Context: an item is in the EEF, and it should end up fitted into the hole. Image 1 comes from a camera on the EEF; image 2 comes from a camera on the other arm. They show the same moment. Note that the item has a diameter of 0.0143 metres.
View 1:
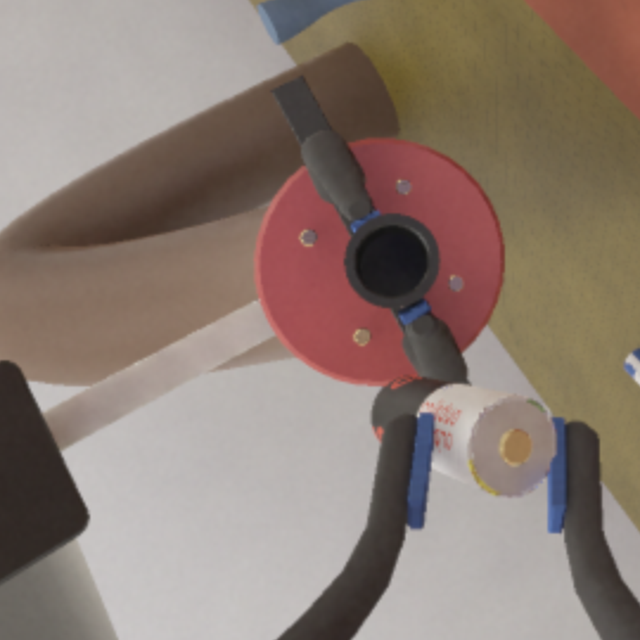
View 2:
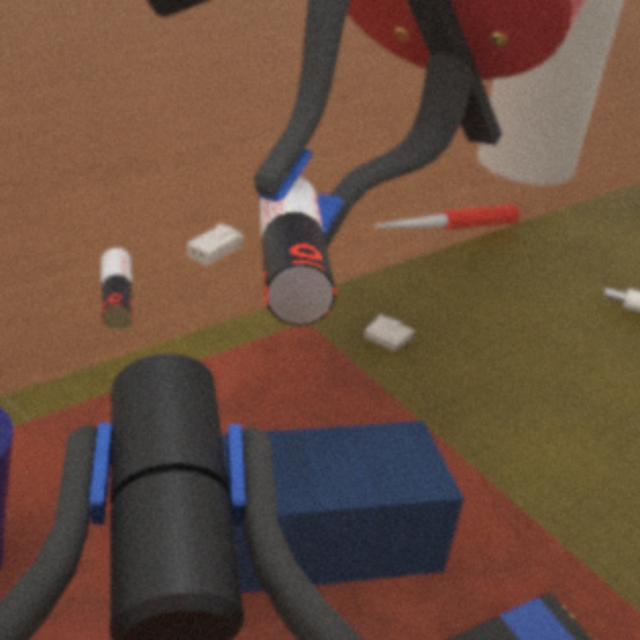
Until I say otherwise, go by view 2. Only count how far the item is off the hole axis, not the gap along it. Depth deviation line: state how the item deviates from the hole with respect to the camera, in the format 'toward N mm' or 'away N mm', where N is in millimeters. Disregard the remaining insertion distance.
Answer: toward 6.6 mm

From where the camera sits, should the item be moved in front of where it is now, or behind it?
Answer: behind

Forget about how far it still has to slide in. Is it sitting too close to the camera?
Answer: Yes

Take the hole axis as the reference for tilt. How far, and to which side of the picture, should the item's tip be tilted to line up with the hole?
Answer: 6° to the right

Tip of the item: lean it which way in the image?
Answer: Right

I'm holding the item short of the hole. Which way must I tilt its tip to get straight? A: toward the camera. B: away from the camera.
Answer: B

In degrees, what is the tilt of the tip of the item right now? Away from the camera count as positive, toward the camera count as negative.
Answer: -16°

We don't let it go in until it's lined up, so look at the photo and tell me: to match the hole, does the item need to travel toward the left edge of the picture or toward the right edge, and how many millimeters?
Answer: Toward the left edge, 29.1 mm
